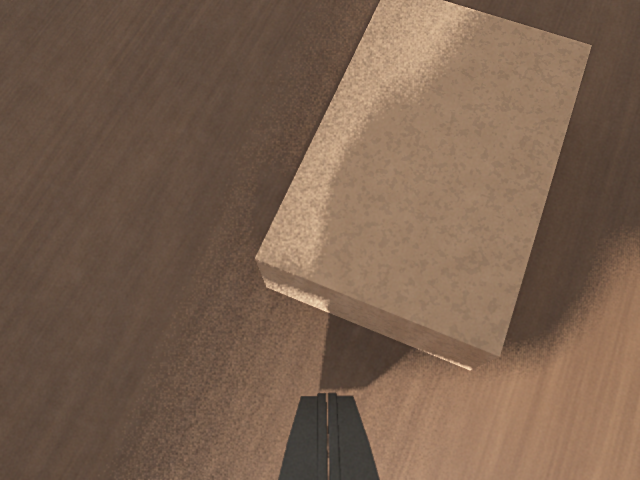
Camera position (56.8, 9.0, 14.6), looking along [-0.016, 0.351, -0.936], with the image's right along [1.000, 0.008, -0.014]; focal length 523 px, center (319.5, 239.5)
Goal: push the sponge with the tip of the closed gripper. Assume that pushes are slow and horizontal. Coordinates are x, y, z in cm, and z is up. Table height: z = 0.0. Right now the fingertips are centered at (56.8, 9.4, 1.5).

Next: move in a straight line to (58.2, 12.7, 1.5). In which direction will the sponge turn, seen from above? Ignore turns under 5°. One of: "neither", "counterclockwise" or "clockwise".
neither

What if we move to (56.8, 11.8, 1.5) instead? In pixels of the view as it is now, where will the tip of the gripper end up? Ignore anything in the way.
(327, 315)
